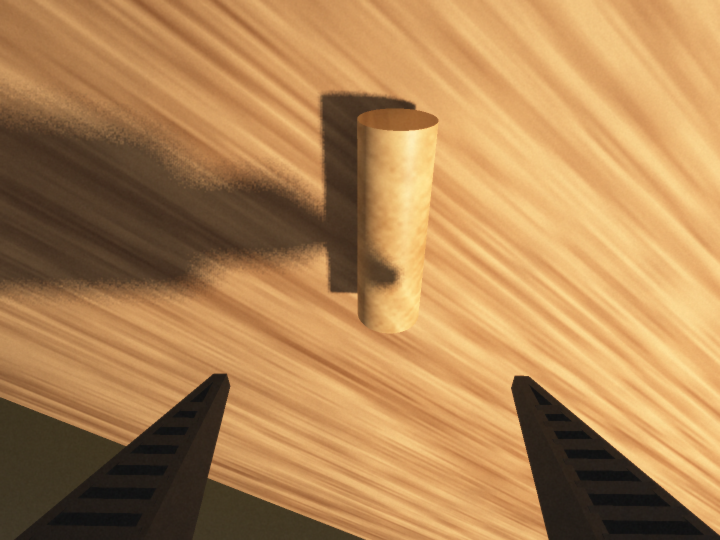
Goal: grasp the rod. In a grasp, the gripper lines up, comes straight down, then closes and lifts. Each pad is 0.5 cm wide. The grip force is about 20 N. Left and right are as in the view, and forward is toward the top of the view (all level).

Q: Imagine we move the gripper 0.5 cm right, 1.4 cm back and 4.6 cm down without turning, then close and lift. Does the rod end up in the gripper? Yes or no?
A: No

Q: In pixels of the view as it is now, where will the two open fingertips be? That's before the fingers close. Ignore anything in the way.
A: (280, 312) and (486, 313)

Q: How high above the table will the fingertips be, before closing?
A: 2.4 cm
